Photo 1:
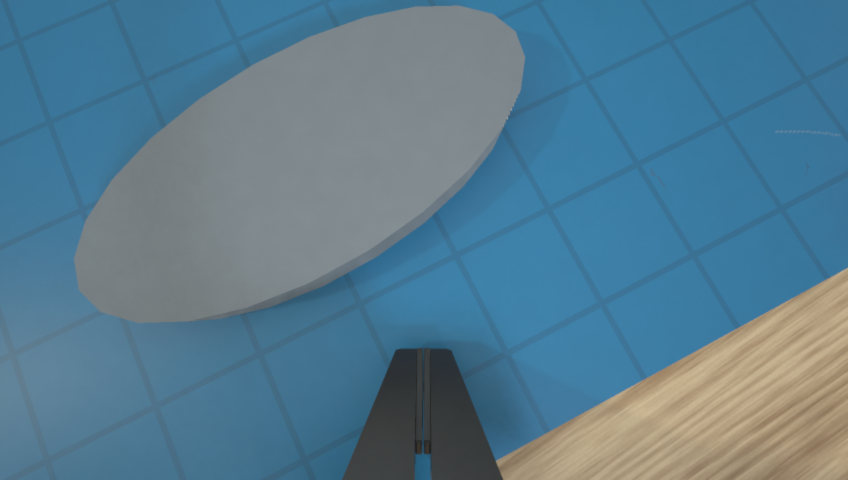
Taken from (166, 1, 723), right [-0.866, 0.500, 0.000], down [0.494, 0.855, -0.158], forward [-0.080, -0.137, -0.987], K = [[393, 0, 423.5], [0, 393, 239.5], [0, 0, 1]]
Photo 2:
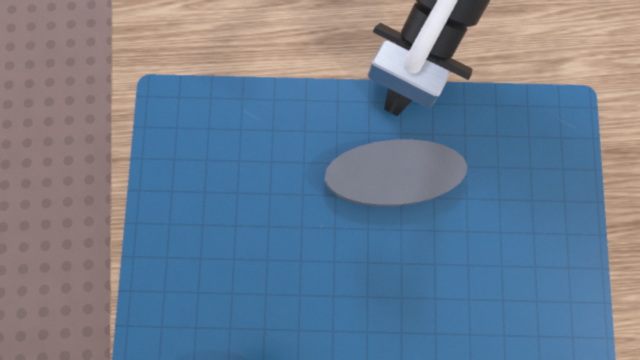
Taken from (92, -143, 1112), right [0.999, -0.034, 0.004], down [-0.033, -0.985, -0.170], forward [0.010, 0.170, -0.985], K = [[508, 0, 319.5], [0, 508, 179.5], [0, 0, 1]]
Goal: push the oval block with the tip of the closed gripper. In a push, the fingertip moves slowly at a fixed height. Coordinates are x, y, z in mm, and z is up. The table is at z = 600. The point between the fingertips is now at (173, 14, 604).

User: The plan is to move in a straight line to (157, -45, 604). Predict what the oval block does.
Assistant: It slides, and turns counterclockwise by about 20° (seen from above).
